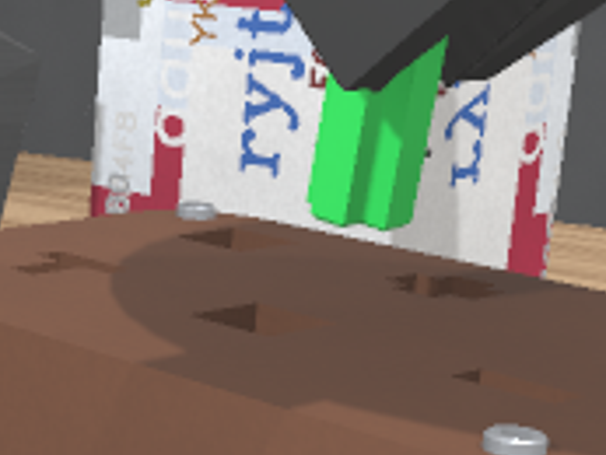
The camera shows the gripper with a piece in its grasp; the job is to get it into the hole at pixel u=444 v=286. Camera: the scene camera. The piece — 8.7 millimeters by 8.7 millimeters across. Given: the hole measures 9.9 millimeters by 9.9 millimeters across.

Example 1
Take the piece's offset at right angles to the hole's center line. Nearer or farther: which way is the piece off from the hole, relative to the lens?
Nearer
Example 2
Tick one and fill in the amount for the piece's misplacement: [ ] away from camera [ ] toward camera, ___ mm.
Toward camera, 11.8 mm
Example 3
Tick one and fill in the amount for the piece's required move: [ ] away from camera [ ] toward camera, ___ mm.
Away from camera, 11.8 mm
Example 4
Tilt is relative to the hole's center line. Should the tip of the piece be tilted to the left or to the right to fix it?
The tip should be tilted to the right.
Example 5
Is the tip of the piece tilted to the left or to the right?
The tip is tilted to the left.
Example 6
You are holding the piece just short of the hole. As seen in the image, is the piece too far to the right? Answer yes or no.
No
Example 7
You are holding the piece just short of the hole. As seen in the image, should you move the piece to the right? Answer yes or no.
Yes
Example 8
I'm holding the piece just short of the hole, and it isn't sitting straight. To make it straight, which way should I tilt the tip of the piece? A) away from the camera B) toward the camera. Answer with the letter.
B
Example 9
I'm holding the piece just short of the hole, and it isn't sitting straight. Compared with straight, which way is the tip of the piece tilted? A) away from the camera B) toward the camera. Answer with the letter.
A
